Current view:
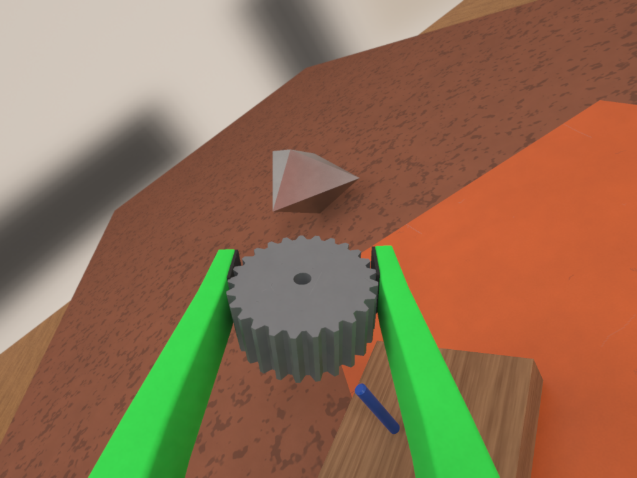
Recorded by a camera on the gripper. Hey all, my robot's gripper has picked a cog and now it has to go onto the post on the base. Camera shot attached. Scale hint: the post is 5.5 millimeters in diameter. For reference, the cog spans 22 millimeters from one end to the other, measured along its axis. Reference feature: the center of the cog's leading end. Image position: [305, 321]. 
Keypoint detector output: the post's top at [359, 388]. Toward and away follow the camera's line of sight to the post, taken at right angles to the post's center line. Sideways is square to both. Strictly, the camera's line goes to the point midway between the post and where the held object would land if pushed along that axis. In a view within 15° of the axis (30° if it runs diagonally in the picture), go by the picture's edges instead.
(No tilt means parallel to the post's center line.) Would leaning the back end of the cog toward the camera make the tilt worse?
Yes
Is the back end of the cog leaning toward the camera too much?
Yes
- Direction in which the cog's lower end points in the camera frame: [0.03, 0.81, 0.58]
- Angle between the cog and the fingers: 90°
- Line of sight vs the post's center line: 42°
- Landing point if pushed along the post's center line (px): [362, 387]
